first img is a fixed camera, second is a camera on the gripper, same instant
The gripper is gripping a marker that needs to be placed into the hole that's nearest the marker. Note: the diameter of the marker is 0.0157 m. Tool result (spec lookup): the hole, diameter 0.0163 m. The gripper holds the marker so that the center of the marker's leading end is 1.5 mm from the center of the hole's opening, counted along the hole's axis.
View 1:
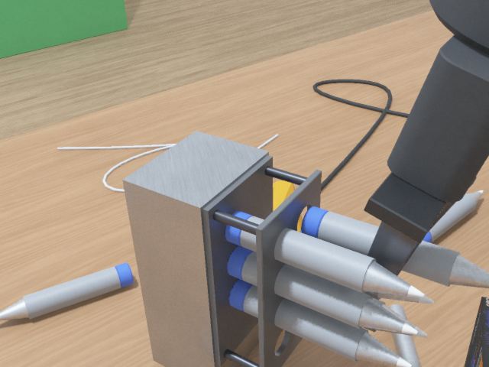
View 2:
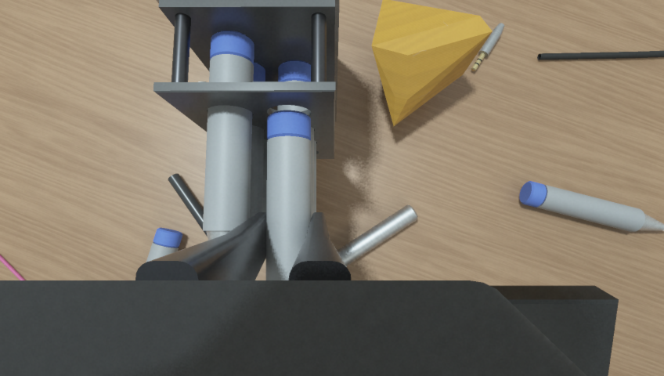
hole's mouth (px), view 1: (305, 220)
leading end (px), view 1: (307, 221)
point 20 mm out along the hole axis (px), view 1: (342, 233)
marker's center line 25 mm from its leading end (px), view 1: (355, 236)
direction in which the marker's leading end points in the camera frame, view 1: [-0.84, -0.27, 0.47]
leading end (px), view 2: (289, 116)
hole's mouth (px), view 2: (289, 112)
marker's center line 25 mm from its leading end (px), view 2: (289, 184)
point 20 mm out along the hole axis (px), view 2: (288, 166)
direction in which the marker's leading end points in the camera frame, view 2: [-0.01, -0.99, 0.12]
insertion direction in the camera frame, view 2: [0.00, -0.99, 0.12]
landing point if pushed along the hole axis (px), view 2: (289, 112)
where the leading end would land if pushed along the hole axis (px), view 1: (305, 220)
